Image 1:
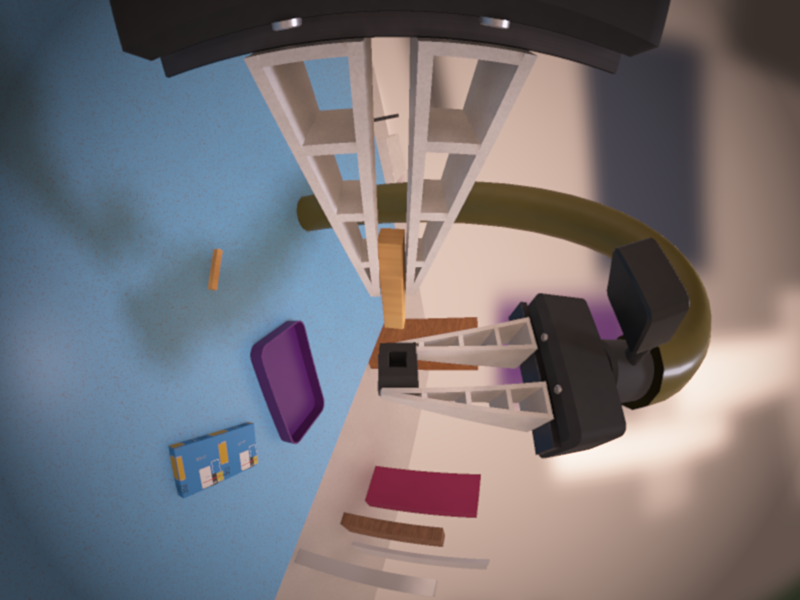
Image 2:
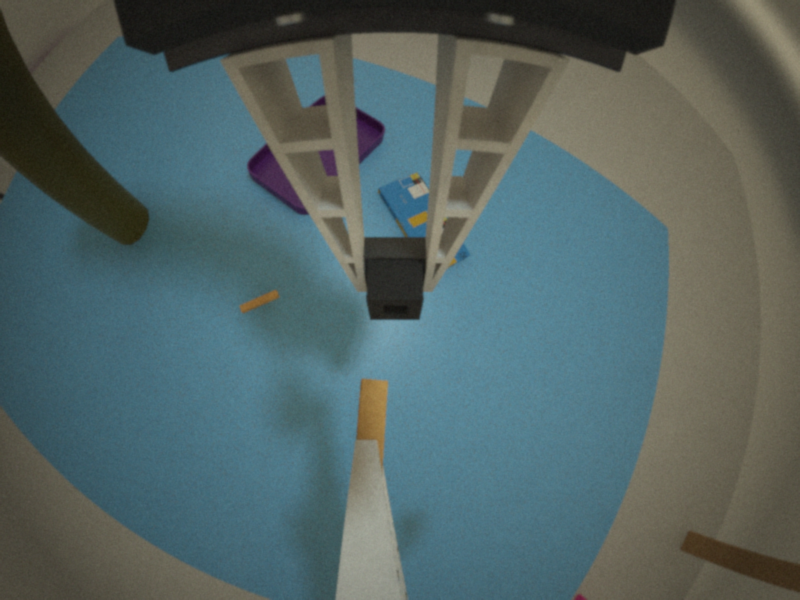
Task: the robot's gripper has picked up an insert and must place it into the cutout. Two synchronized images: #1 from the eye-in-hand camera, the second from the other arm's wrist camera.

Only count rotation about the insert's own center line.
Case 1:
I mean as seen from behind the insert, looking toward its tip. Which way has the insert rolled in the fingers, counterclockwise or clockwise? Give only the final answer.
clockwise
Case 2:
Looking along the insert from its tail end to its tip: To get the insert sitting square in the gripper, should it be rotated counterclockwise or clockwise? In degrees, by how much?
counterclockwise, 9°
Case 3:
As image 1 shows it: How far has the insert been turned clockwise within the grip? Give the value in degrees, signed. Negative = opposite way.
9
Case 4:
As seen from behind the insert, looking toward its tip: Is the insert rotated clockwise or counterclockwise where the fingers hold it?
clockwise
